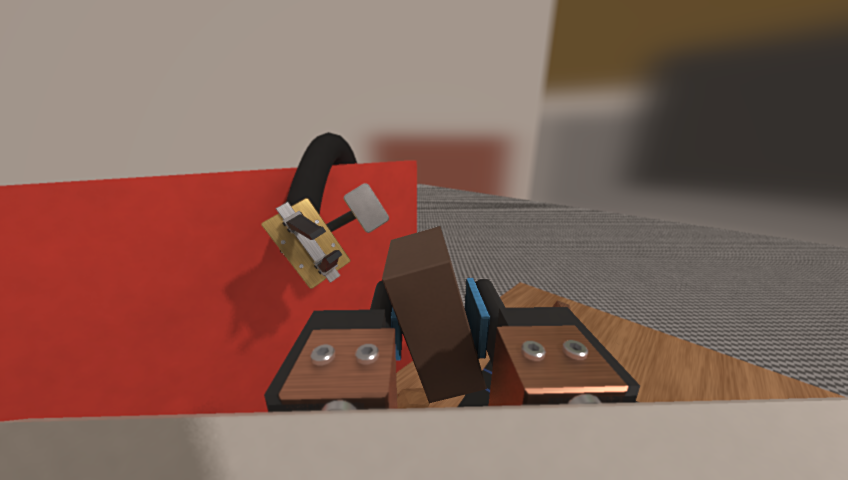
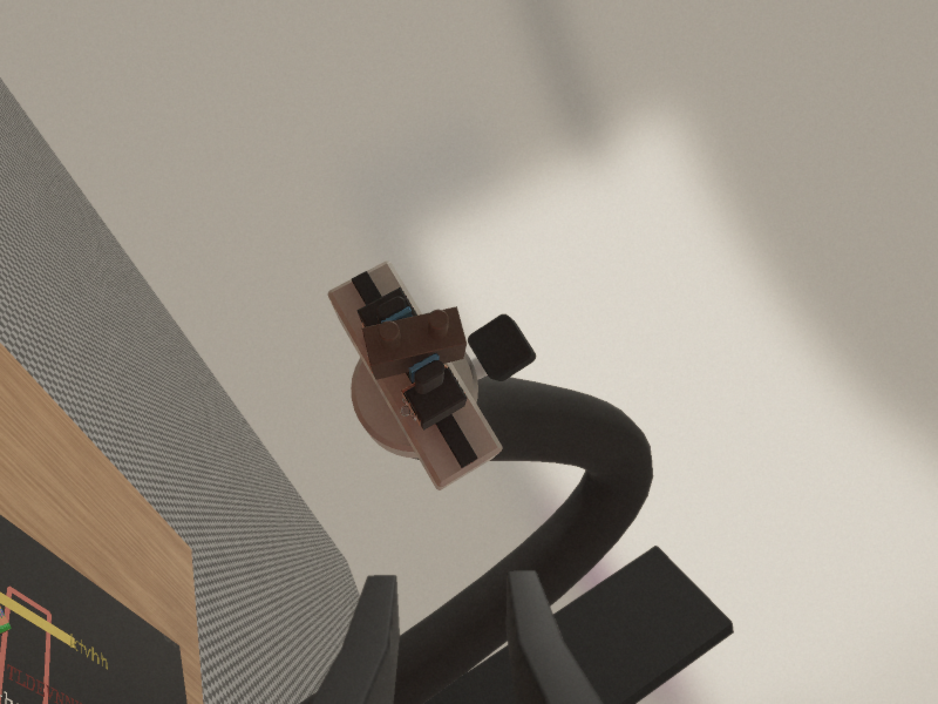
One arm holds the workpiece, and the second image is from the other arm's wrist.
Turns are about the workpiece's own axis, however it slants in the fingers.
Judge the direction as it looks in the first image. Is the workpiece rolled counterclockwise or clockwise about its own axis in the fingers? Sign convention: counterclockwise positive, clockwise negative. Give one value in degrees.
16
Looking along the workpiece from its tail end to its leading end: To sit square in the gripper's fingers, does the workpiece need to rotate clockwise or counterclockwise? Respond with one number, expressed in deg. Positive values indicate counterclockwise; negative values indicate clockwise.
-16
